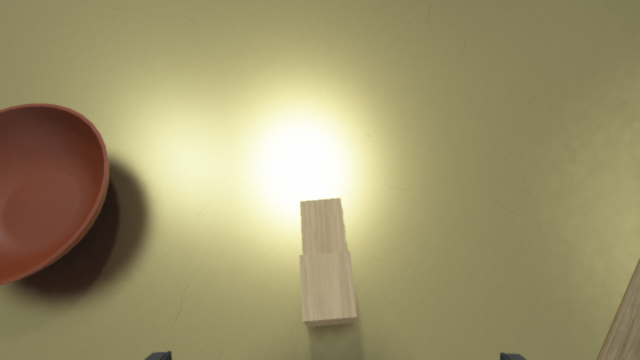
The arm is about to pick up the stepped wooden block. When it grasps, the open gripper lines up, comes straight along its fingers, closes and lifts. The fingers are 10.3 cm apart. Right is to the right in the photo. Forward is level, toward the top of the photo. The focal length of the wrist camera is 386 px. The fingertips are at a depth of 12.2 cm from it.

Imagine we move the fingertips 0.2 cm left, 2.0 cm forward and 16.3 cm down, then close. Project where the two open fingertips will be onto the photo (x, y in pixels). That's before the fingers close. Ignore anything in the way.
(259, 326) and (402, 327)

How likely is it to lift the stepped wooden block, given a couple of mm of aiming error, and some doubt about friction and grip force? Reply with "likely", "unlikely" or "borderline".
unlikely
